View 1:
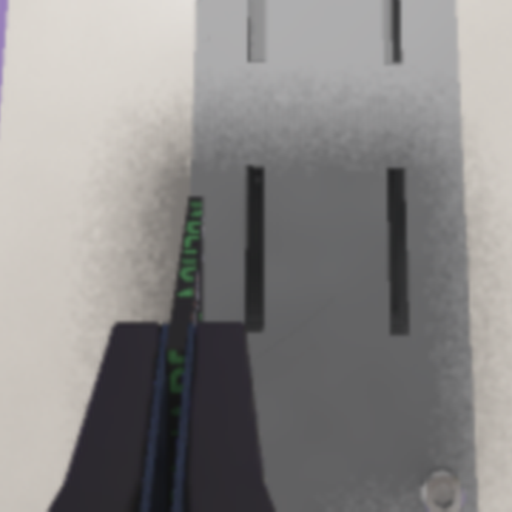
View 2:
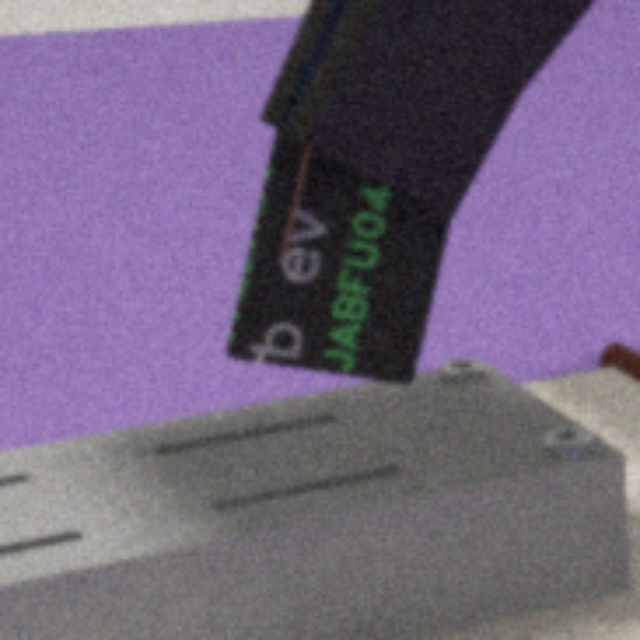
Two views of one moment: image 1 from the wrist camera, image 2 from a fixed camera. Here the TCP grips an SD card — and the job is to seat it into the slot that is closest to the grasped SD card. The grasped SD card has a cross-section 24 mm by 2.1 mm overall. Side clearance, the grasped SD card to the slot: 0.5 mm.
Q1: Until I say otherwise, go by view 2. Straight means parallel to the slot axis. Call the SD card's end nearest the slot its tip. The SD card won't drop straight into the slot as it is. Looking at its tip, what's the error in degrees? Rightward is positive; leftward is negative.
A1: -17°
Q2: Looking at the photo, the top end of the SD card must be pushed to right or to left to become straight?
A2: left
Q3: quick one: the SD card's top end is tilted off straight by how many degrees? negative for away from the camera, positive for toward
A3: -8°
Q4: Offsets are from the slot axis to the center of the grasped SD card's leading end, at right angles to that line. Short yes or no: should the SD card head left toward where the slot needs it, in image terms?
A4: Yes
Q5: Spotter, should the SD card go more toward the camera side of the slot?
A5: No
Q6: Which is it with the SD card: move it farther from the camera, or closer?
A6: Move it farther from the camera, 7.4 mm.
